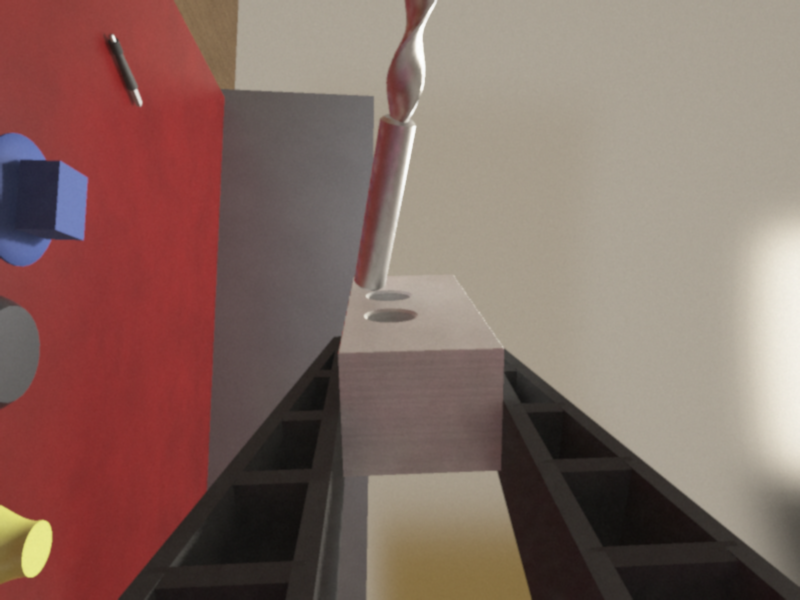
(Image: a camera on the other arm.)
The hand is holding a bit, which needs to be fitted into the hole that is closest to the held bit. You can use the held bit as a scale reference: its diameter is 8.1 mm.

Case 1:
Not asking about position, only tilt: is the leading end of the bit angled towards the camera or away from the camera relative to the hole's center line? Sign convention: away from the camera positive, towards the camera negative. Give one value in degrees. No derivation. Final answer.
16
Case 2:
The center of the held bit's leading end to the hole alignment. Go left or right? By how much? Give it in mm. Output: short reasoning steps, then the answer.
Leading end at [369, 284], hole at [389, 295]
Gap along the axis ≈ 2.6 mm
Pushed straight in, it lands at [369, 294]
Its miss has a component of 19.7 px left
Scale that way ≈ 3.9 px/mm
Offset = 19.7 / 3.9 = 5.1 mm
Answer: Right, 5.1 mm
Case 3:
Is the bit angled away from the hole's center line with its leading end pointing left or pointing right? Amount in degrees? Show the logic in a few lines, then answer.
Leading end at [369, 284]
50 mm back along its center line: [405, 81]
If it were straight, that would be at [363, 77]
The difference has a component of 40.7 px right
At about 4.44 px/mm, that's 40.7 / 4.44 = 9.2 mm
Its back end leans asin(9.2 / 50) = 11° that way, so its leading end points left
Answer: Left, 11°
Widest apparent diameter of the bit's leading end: 25 px
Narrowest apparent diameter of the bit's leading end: 11 px
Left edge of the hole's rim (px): [368, 295]
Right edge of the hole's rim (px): [410, 294]
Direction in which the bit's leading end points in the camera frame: [-0.18, 0.87, 0.46]
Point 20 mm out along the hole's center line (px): [387, 216]
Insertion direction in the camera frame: [0.01, 0.97, 0.23]
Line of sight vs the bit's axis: 63°
